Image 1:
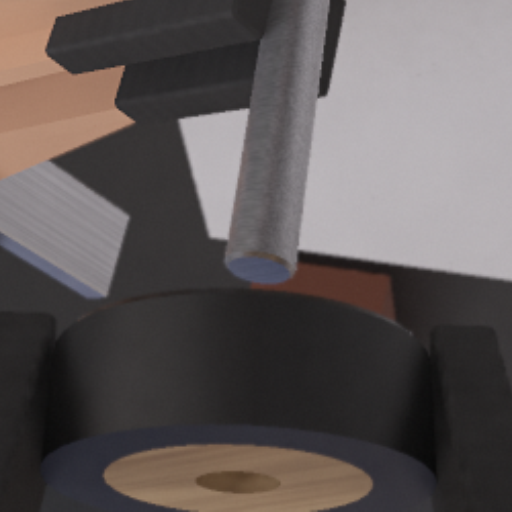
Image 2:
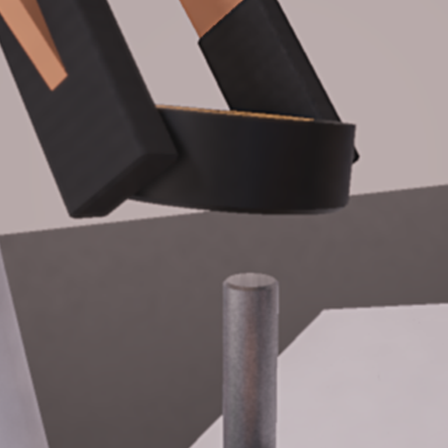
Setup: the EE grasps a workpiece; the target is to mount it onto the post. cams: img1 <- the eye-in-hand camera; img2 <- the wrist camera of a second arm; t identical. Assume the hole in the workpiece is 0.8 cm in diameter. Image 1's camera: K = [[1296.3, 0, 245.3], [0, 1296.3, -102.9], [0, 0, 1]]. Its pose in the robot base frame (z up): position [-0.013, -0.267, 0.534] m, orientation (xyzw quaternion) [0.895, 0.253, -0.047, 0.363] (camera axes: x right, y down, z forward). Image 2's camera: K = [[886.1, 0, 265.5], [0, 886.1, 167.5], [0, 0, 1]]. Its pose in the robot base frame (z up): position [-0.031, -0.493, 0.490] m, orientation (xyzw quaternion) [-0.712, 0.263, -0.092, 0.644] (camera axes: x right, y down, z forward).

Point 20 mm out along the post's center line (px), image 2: [252, 137]
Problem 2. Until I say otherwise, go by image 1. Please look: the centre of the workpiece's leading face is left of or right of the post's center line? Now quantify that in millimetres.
0 mm
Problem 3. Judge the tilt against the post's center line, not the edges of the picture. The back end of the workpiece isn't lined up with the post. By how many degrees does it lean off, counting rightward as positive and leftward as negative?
+7°
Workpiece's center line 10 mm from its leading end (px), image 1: [238, 461]
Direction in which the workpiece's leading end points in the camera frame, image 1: [0.03, -0.79, 0.61]
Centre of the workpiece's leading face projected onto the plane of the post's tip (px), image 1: [257, 247]
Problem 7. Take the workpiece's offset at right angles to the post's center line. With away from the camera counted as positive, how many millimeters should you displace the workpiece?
6 mm
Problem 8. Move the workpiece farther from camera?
Yes
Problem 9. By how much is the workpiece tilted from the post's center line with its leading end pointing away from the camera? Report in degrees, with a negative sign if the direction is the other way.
-1
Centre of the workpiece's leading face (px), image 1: [242, 354]
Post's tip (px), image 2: [250, 279]
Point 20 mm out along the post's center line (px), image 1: [230, 463]
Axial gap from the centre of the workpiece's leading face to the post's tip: 11 mm
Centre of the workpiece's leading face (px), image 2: [218, 195]
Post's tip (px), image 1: [259, 270]
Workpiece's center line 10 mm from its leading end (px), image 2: [224, 125]
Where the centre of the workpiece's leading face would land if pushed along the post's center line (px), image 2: [217, 273]
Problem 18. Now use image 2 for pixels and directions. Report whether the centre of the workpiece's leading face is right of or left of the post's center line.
Left
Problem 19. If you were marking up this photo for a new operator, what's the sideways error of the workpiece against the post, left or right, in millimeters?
Left, 5 mm
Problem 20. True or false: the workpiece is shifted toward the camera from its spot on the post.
False
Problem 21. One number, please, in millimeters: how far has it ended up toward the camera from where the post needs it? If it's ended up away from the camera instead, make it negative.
-3 mm
